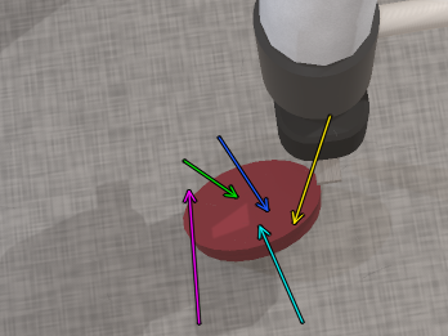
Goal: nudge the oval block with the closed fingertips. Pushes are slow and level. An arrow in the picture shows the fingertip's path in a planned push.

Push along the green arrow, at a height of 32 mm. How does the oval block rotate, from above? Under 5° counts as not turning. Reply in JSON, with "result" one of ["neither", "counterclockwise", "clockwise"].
{"result": "neither"}
